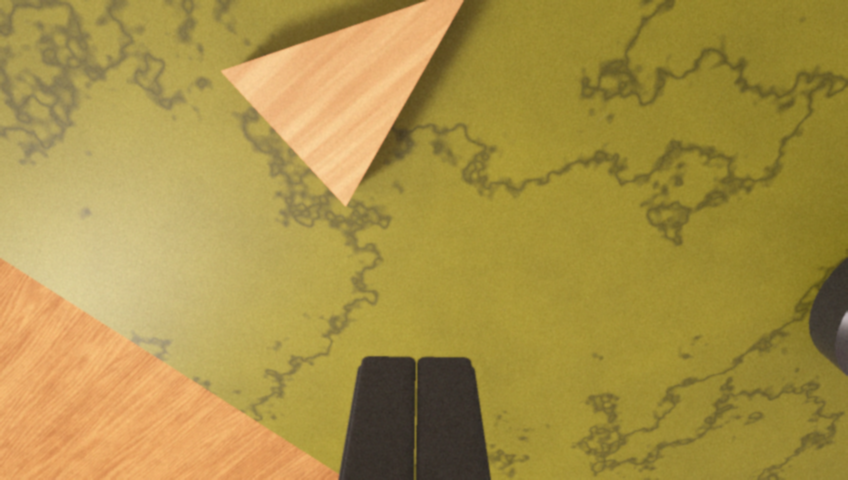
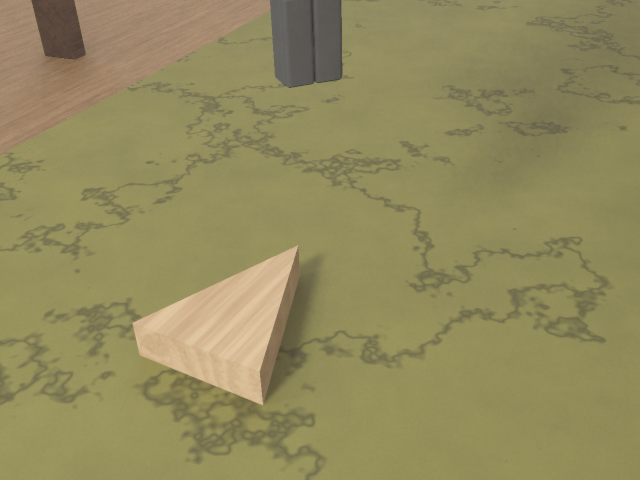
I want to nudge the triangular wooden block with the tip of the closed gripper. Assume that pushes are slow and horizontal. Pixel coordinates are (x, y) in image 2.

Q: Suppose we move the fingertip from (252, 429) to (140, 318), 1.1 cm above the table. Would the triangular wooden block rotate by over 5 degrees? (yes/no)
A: yes
